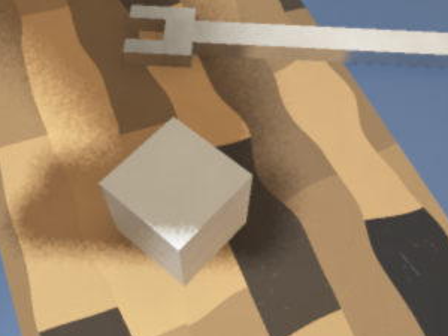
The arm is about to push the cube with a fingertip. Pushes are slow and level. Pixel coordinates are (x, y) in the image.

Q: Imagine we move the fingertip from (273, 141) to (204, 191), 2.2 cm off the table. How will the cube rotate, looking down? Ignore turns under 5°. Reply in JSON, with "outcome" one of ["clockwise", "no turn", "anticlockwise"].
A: {"outcome": "no turn"}

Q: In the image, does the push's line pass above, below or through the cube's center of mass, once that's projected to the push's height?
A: Through it

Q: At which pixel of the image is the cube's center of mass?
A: (179, 204)

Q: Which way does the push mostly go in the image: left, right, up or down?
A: left
